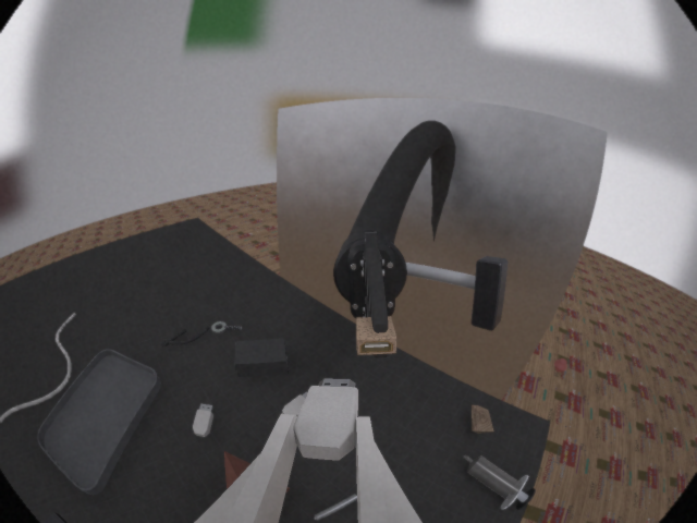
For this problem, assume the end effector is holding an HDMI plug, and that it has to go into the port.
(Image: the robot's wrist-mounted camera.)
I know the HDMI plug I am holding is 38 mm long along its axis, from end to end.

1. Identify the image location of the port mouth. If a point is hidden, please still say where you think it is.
[376, 346]

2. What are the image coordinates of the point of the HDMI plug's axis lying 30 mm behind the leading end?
[324, 435]

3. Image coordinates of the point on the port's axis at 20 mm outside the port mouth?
[379, 372]

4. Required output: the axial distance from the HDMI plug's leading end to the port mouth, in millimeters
26.6 mm

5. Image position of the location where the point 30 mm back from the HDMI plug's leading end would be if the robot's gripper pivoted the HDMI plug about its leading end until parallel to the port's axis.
[329, 444]

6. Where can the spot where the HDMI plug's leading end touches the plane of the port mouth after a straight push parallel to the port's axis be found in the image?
[341, 348]

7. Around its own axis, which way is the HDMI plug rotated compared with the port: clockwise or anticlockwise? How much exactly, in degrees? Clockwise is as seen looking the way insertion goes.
0°

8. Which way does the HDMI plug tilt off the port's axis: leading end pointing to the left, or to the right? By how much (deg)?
Right, 2°

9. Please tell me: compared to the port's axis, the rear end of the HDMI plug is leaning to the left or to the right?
Left

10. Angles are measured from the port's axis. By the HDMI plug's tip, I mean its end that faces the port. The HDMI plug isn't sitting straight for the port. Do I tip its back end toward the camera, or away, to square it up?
Away

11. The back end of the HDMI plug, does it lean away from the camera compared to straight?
No

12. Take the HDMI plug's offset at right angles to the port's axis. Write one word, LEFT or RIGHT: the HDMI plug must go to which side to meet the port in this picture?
RIGHT

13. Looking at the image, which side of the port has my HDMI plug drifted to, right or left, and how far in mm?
Left, 16.5 mm

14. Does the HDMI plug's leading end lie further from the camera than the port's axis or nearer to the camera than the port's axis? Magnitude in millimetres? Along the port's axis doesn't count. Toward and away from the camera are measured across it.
Further, 0.8 mm

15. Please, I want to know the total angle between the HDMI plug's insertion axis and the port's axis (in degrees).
8°
